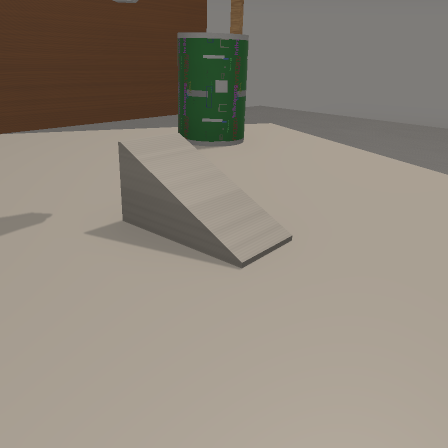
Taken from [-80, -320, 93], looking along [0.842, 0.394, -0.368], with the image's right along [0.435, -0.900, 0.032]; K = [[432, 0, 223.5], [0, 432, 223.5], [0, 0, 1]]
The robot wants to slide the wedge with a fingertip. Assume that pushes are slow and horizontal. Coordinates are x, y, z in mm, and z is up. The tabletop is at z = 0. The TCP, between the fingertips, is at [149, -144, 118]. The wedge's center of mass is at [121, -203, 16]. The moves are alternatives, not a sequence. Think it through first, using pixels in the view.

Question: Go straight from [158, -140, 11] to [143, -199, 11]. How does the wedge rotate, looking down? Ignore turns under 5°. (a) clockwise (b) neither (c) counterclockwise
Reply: Center of mass: [187, 198]
Path: [135, 176] to [200, 195]
Looking along the push, its line passes 21 mm left of the center of mass.
Pushing on the left turns it clockwise.
Answer: a

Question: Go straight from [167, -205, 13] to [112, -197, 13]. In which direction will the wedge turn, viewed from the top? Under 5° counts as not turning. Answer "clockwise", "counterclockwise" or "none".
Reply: Center of mass: [187, 198]
Path: [225, 183] to [170, 205]
Looking along the push, its line passes 5 mm right of the center of mass.
Pushing on the right turns it counterclockwise.
Answer: counterclockwise

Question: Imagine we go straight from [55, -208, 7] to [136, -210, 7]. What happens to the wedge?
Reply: Center of mass: [187, 198]
Path: [121, 258] to [210, 206]
Looking along the push, its line passes 6 mm right of the center of mass.
Pushing on the right turns it counterclockwise.
Answer: It slides, and turns counterclockwise by about 45° (seen from above).

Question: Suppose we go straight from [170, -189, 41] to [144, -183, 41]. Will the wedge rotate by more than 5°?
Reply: Center of mass: [187, 198]
Path: [207, 136] to [178, 142]
Looking along the push, its line passes 25 mm right of the center of mass.
Pushing on the right turns it counterclockwise.
Answer: Yes
